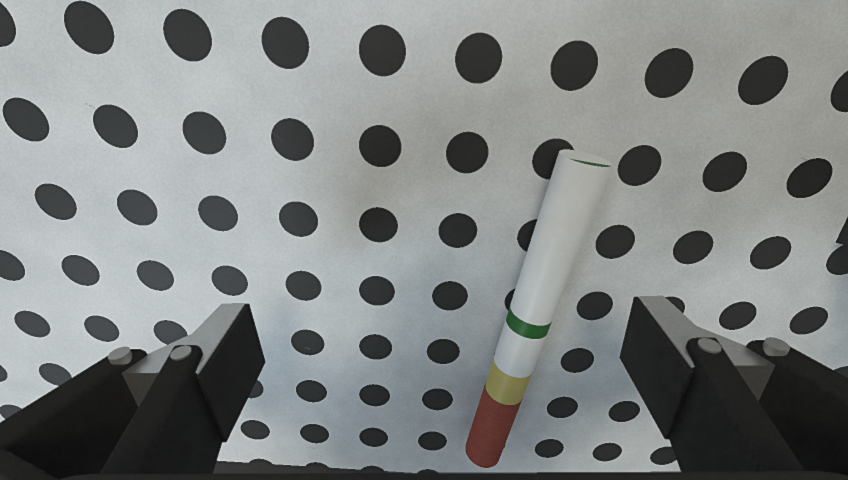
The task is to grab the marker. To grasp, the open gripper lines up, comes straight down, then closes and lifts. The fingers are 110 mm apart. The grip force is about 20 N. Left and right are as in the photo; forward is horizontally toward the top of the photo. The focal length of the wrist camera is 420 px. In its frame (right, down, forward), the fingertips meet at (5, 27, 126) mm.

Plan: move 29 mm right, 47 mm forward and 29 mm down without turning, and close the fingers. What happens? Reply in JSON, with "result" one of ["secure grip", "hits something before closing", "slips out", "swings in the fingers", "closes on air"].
{"result": "secure grip"}
